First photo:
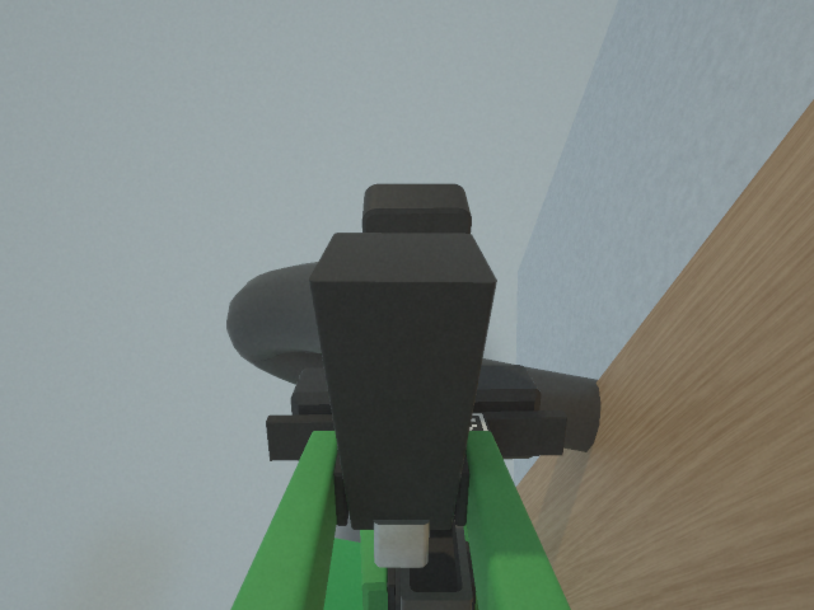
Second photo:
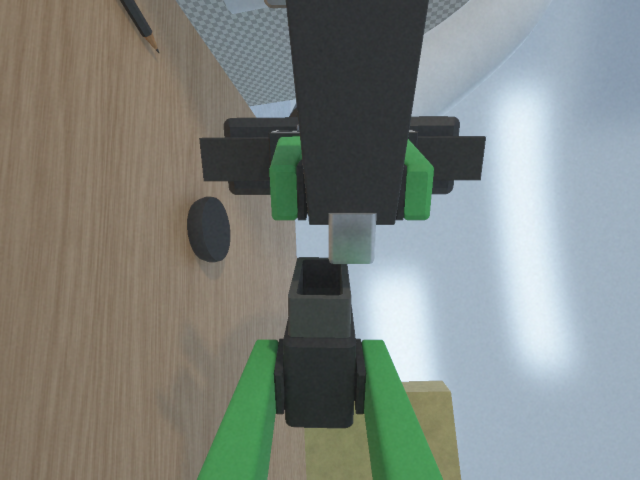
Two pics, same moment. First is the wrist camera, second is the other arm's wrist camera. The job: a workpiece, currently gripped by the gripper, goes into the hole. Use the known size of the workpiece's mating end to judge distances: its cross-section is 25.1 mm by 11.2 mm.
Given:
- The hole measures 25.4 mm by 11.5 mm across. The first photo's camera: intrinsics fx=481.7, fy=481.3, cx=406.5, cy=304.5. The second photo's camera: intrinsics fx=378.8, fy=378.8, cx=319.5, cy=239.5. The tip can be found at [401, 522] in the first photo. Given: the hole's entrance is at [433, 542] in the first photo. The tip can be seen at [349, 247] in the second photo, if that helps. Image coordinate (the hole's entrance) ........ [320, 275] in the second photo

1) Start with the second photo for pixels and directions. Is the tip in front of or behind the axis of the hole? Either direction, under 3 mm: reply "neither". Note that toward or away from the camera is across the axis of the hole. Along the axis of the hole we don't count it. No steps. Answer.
neither
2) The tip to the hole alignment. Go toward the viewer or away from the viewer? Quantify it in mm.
1.3 mm toward
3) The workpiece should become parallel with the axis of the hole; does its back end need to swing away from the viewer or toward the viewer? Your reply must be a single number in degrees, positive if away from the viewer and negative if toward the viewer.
1
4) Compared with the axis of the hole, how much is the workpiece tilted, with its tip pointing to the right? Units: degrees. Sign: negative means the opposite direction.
1
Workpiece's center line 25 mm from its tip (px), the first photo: [401, 432]
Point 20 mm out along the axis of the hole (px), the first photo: [435, 477]
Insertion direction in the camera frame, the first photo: [0.00, 0.92, 0.40]
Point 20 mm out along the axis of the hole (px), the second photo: [321, 203]
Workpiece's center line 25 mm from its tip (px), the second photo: [350, 153]
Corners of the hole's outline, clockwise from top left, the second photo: [303, 259], [340, 259], [343, 295], [296, 294]
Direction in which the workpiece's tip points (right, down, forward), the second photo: [0.01, 0.95, 0.31]
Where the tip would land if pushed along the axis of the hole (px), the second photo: [348, 273]
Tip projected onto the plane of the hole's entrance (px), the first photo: [401, 546]
